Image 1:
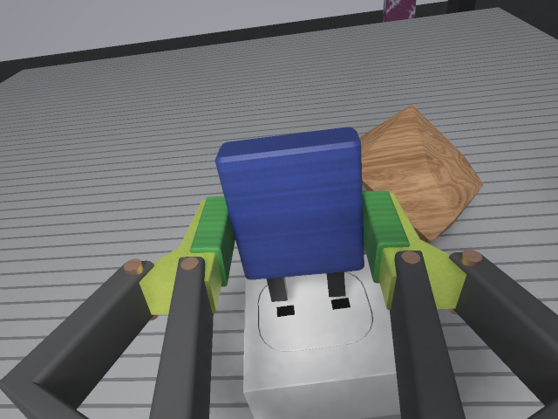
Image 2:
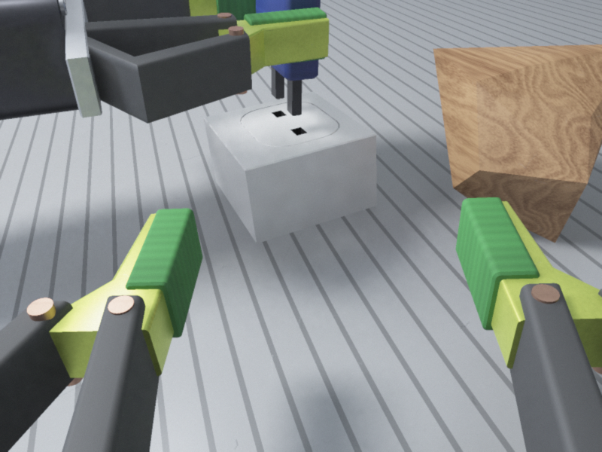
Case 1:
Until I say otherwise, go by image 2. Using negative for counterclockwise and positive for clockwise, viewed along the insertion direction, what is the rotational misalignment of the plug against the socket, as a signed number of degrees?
+4°

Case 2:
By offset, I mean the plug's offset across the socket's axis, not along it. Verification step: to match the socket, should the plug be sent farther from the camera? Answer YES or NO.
NO

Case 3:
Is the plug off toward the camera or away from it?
away

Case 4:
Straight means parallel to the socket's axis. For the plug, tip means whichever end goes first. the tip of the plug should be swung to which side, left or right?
right

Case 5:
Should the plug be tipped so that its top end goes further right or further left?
left

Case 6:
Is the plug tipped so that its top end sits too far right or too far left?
right

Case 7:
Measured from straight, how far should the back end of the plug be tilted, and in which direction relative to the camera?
2°, toward the camera
